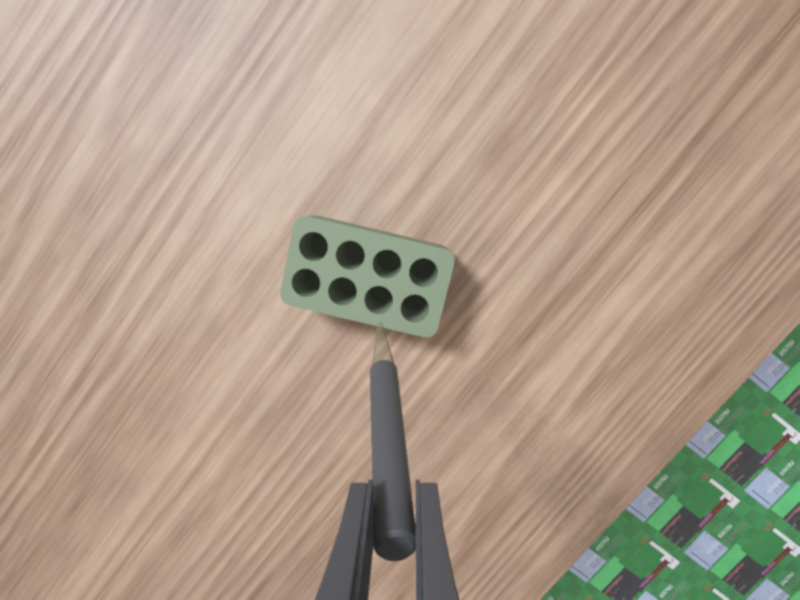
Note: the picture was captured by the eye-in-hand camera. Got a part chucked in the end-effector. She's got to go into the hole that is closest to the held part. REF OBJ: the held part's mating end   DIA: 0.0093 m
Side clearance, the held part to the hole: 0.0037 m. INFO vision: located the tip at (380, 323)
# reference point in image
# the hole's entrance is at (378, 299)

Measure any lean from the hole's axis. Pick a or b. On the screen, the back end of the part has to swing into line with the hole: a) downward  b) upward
b

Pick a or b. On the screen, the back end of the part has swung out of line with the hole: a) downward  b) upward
a

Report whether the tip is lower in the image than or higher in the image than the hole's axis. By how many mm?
higher, 2.6 mm

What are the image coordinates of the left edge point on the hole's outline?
(364, 299)

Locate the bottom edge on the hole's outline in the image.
(378, 314)

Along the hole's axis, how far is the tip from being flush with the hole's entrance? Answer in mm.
Can't tell exactly from nearly end-on: probably 56 to 86 mm. A side view would help.

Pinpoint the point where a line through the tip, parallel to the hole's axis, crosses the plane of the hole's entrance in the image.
(388, 295)

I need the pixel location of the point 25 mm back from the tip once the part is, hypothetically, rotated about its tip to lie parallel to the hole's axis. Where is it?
(376, 338)

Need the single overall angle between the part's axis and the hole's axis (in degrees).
15.9°
